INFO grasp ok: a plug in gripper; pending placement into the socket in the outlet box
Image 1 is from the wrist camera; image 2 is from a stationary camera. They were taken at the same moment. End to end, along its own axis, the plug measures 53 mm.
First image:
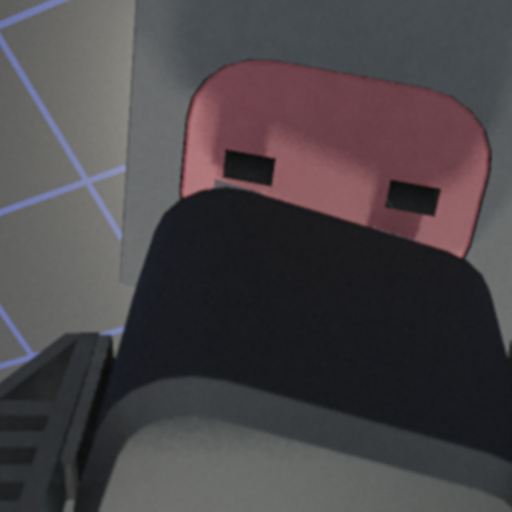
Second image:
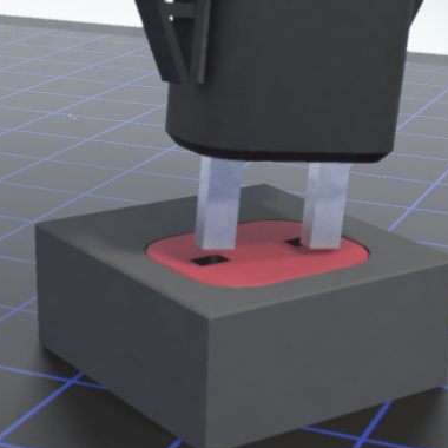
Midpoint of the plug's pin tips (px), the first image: (312, 220)
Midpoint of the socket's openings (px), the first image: (330, 183)
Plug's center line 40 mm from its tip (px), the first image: (309, 434)
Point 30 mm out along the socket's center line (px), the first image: (301, 326)
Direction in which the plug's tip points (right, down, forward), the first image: [0.00, -0.45, 0.89]
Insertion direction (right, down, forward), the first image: [0.12, -0.47, 0.88]
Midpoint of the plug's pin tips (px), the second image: (267, 248)
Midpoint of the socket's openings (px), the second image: (257, 250)
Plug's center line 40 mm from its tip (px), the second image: (291, 24)
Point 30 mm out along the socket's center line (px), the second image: (264, 90)
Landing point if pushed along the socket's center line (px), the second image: (267, 259)
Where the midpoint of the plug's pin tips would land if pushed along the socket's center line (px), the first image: (314, 212)
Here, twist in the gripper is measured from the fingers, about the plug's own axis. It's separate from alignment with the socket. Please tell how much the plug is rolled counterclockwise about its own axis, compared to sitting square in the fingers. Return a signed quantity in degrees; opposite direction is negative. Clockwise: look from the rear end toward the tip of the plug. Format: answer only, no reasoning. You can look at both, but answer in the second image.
-19
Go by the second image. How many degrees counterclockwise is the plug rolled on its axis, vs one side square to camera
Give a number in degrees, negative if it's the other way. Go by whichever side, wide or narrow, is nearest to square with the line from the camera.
28
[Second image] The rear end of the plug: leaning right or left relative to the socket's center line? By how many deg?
Right, 3°
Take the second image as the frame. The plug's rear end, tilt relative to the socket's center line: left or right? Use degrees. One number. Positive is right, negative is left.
3
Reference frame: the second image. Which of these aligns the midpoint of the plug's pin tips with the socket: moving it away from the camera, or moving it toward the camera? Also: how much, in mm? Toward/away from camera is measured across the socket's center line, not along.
Away, 4.8 mm
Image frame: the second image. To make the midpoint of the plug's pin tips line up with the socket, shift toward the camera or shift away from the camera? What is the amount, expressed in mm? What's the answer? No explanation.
Away, 4.8 mm
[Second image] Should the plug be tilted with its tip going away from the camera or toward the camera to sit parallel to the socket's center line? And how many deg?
Away, 6°
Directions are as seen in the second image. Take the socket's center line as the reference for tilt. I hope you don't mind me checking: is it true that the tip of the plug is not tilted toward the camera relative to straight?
No
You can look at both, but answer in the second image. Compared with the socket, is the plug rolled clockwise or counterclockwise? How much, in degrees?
Clockwise, 11°
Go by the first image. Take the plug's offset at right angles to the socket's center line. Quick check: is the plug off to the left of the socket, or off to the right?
It's off to the left.
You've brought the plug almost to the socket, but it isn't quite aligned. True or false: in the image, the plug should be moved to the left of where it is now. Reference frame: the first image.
False
